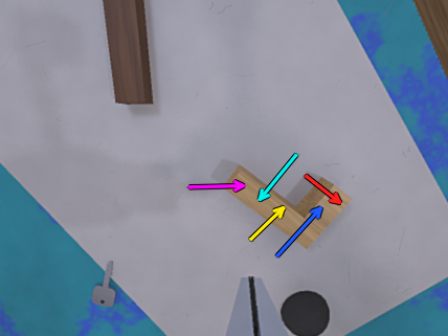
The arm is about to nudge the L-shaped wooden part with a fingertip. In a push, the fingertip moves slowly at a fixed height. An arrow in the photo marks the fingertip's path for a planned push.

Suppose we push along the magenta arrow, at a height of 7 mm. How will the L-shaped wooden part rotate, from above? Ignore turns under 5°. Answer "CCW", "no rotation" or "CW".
CW
